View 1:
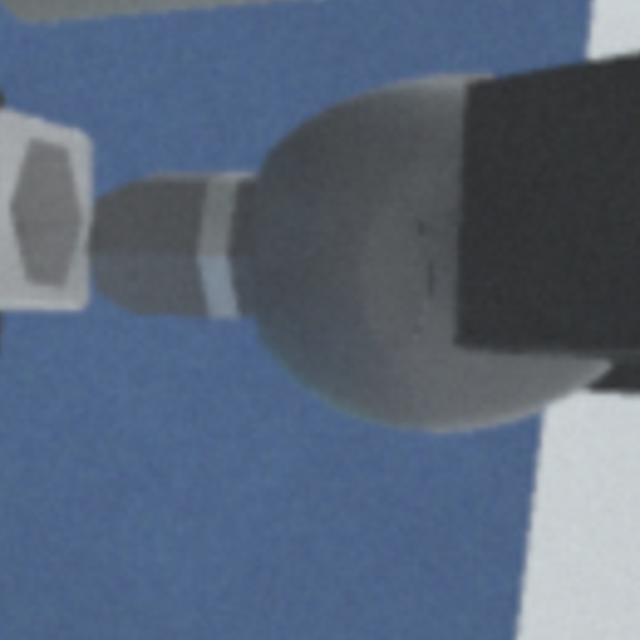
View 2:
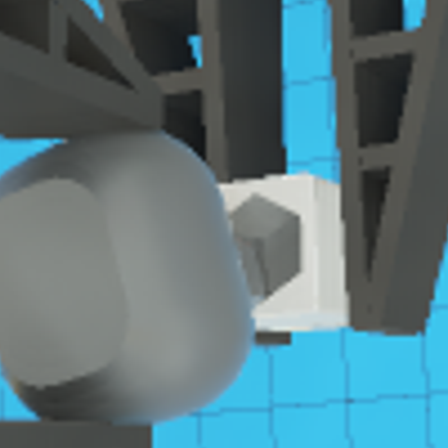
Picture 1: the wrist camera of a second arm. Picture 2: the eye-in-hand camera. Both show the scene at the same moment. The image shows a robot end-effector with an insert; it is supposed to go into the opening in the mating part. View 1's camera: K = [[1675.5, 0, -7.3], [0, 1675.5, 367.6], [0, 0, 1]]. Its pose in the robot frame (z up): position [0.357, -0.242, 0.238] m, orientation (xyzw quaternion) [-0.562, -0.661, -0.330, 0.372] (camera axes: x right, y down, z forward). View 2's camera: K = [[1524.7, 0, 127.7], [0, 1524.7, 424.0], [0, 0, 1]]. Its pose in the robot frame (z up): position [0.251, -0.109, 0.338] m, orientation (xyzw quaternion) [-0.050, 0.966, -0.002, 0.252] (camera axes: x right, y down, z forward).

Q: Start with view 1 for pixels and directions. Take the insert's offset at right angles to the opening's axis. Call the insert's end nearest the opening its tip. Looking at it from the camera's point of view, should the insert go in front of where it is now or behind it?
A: front
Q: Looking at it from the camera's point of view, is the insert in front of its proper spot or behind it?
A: behind
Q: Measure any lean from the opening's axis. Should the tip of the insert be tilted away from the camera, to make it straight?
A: Yes
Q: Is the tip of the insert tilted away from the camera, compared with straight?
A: No
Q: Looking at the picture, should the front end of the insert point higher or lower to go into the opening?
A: lower
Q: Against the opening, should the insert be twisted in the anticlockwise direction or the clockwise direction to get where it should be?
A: clockwise
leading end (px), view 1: [104, 242]
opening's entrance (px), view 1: [47, 214]
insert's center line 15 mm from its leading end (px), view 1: [286, 244]
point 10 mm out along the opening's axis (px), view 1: [163, 211]
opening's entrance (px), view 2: [257, 248]
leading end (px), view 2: [232, 283]
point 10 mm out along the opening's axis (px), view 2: [220, 239]
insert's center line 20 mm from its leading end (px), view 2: [148, 283]
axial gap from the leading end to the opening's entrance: 3.1 mm
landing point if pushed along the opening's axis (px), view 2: [243, 285]
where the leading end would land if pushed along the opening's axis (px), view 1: [70, 242]
